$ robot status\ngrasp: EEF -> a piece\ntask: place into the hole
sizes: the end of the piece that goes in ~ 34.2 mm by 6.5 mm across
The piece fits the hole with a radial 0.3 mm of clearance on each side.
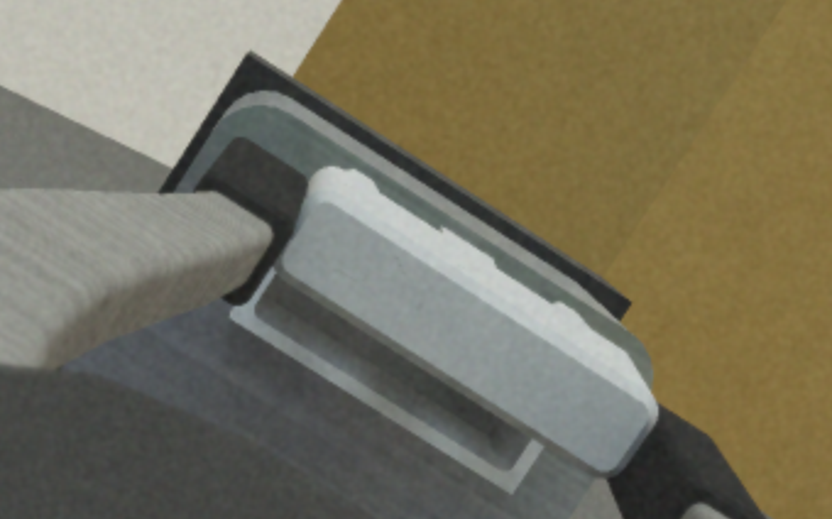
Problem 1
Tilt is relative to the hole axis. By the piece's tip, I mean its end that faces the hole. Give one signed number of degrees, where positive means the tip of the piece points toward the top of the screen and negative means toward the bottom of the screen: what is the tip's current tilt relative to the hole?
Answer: 2

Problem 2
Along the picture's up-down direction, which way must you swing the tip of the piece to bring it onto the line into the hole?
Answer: Downward

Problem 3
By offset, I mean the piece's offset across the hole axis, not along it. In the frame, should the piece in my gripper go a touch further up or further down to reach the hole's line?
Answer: down

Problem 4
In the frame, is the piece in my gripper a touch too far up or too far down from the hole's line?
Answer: up

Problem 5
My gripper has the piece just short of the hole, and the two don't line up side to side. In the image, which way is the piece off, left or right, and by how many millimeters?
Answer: Right, 6.0 mm

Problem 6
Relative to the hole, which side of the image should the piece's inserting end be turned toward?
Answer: Left
